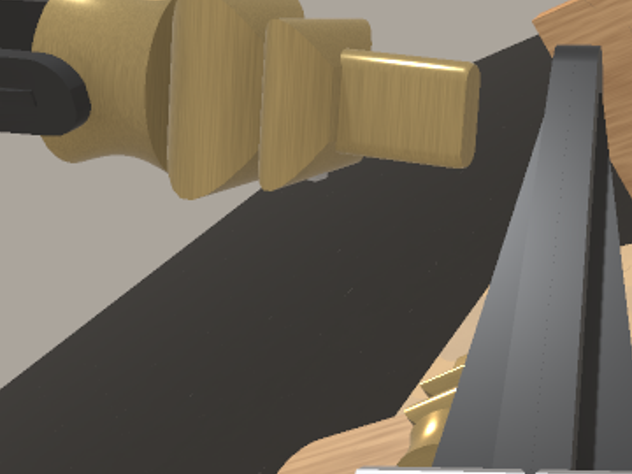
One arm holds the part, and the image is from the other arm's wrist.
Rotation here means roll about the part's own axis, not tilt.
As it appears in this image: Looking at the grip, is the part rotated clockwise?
Yes
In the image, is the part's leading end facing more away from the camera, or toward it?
Toward
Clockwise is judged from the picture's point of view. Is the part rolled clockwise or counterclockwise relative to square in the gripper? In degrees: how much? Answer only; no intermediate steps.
19° clockwise
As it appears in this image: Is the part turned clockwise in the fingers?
Yes
